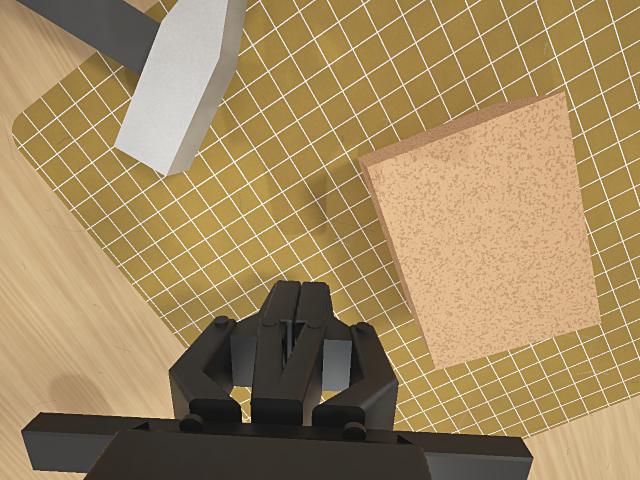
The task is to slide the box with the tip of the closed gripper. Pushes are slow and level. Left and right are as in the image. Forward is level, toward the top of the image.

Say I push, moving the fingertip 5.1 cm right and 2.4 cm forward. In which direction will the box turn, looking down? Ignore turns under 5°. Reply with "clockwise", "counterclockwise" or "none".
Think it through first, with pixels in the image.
The push goes from [301, 304] to [430, 253].
In the image, it goes mostly right.
The center of mass is at [467, 232]. Projected to the push's height, it's at [472, 236].
The push's line passes through the center of mass.
Pushing right, through the center of mass, slides it with almost no turn.
Answer: none
